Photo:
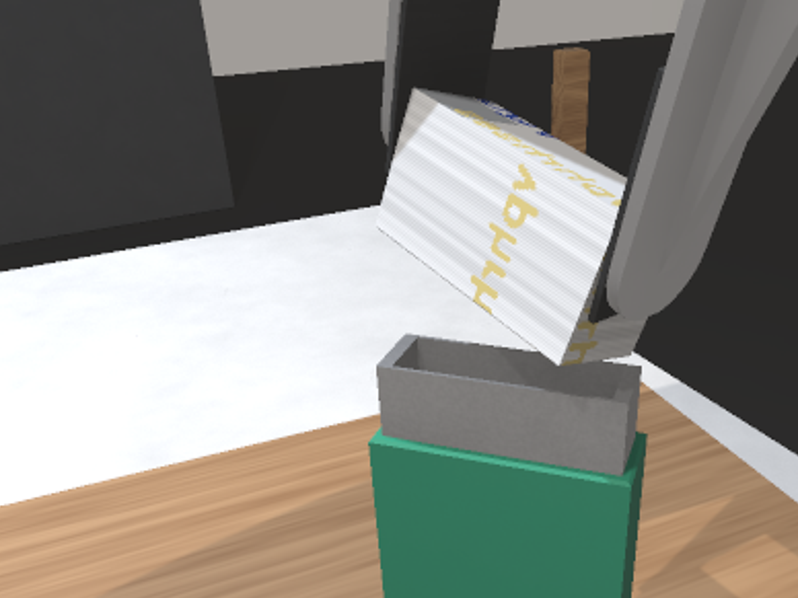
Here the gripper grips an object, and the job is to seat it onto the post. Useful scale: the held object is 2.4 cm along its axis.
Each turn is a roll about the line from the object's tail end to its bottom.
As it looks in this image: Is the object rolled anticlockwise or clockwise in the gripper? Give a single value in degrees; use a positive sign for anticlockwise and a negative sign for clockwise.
-2
